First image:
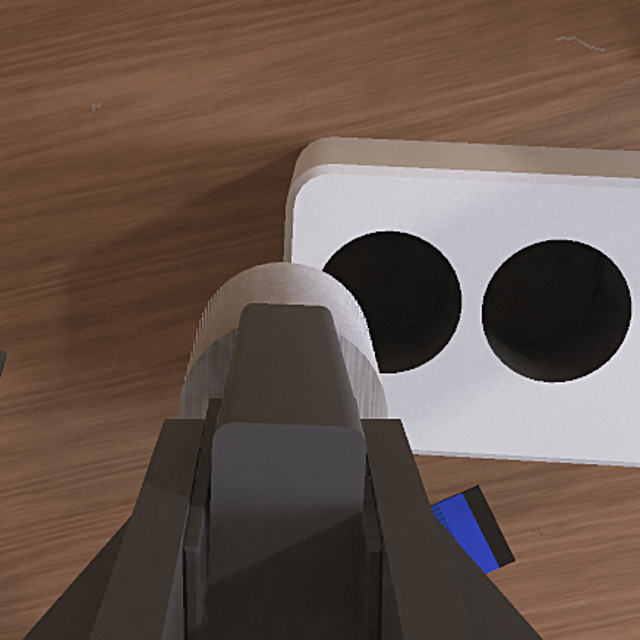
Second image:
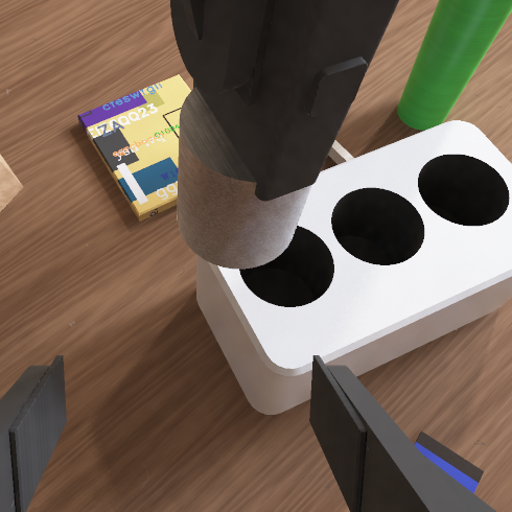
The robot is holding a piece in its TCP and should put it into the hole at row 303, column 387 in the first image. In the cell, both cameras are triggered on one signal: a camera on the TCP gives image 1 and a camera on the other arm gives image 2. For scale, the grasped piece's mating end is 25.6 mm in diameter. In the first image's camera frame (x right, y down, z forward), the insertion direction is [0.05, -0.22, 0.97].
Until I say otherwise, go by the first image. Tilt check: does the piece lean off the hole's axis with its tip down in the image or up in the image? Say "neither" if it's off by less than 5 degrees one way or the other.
neither
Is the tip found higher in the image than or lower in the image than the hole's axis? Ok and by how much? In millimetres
higher, 2 mm
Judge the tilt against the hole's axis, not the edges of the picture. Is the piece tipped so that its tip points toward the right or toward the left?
Its tip points toward the left.
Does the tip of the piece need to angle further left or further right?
Further right
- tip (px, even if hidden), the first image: (282, 344)
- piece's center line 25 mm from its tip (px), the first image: (282, 405)
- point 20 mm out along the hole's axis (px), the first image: (393, 336)
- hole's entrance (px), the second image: (286, 263)
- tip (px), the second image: (235, 220)
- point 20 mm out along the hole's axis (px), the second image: (298, 223)
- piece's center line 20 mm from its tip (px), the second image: (247, 159)
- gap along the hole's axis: 31 mm
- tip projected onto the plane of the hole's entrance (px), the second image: (228, 283)
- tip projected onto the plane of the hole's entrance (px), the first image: (291, 291)
